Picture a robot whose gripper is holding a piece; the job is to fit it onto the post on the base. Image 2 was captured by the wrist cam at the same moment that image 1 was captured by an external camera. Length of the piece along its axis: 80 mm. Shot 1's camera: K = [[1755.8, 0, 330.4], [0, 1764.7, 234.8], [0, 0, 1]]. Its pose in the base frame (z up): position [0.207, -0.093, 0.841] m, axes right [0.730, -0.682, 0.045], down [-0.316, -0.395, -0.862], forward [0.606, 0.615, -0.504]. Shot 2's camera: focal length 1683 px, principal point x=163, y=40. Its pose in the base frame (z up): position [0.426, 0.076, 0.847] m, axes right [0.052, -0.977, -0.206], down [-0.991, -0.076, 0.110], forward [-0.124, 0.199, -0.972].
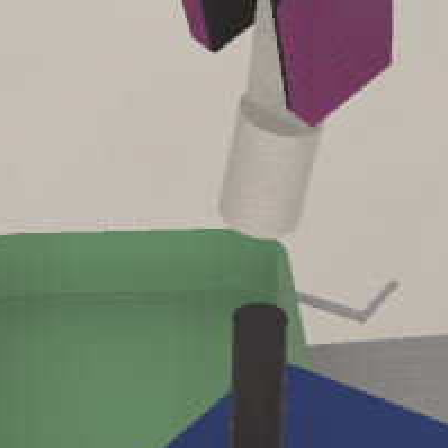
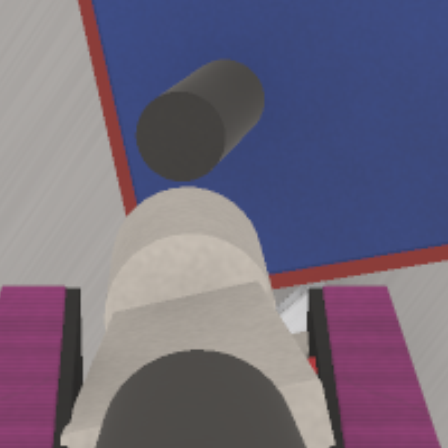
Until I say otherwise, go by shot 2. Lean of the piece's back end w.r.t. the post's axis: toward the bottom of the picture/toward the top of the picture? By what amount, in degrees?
up, 1°
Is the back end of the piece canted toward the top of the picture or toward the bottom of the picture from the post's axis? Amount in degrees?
up, 1°
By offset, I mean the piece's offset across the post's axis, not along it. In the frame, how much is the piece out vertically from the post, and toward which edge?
7.3 mm, toward the bottom edge
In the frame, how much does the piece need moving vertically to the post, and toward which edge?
7.3 mm, toward the top edge
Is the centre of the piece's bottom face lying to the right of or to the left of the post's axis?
right
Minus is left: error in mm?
6.2 mm
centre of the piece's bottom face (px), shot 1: x=258, y=213
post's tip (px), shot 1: x=260, y=317
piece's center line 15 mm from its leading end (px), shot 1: x=274, y=143
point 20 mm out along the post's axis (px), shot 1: x=262, y=224
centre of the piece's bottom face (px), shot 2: x=186, y=260
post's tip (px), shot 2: x=180, y=136
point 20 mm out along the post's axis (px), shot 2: x=141, y=169
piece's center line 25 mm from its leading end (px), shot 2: x=191, y=328
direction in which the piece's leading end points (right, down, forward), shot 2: [0.00, -0.10, 1.00]
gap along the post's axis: 27.8 mm
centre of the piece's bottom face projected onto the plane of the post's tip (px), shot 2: x=234, y=202
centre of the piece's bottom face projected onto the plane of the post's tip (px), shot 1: x=255, y=346
